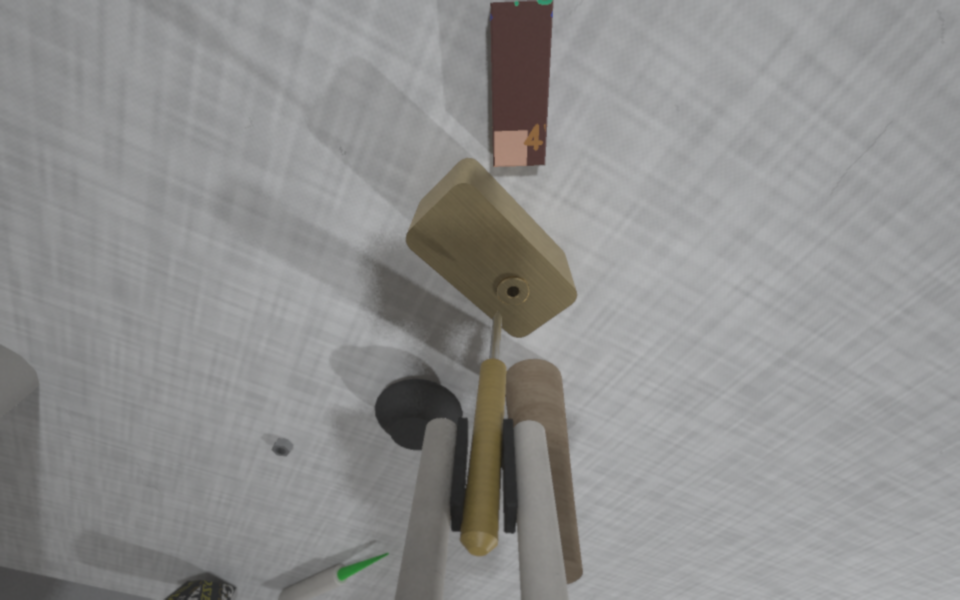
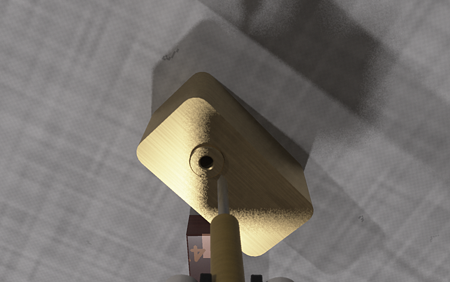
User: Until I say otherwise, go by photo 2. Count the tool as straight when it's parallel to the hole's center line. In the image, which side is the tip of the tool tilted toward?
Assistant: Left
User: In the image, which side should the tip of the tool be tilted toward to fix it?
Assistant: Right
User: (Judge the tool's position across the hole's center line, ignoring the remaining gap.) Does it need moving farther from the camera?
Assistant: Yes.
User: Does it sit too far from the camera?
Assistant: No.
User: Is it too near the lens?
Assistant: Yes
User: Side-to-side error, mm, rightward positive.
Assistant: 5.2 mm
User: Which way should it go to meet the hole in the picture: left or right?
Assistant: Left
